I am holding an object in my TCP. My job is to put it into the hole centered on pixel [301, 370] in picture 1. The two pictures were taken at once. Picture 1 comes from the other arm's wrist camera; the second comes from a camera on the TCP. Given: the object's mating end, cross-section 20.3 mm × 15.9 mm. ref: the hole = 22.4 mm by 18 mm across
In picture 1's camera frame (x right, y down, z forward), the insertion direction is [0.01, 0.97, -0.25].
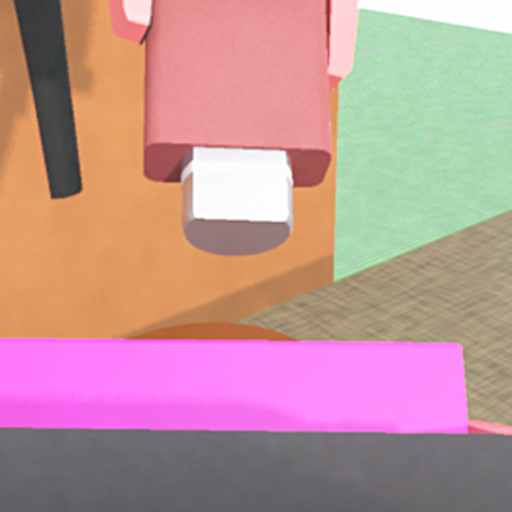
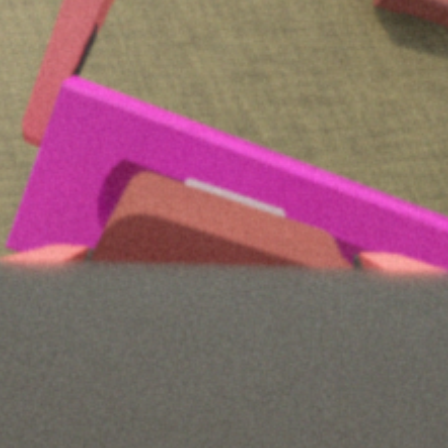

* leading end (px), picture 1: (237, 233)
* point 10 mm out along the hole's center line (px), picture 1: (300, 319)
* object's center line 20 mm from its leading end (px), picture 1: (235, 135)
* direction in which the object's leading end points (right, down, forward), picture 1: [0.01, 0.97, -0.25]
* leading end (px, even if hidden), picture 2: (225, 225)
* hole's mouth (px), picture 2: (156, 208)
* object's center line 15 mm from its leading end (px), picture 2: (225, 243)
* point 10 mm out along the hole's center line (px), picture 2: (152, 218)
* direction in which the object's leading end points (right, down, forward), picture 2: [-0.03, -0.22, 0.98]
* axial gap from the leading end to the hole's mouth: 24.1 mm
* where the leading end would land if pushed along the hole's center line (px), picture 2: (226, 200)
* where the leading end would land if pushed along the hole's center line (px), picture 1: (239, 359)
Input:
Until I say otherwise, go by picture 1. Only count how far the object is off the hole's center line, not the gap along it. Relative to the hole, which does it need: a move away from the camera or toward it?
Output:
away
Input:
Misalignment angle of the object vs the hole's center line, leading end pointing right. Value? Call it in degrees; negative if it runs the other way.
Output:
0.0
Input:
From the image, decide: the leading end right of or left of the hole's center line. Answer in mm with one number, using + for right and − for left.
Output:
-11.1
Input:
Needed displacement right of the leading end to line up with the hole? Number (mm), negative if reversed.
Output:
11.1
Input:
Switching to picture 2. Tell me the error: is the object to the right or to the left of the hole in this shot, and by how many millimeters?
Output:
To the right, 13.4 millimeters
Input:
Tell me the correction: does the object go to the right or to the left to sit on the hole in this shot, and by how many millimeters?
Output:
To the left, 13.4 millimeters
